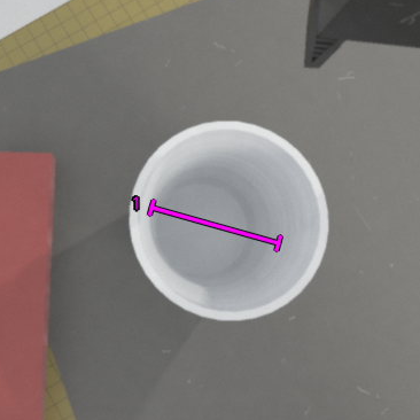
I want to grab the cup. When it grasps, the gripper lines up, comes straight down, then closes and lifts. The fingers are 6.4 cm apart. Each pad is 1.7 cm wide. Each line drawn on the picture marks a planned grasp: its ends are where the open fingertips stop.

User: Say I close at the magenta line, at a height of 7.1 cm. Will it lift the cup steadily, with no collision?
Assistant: No.
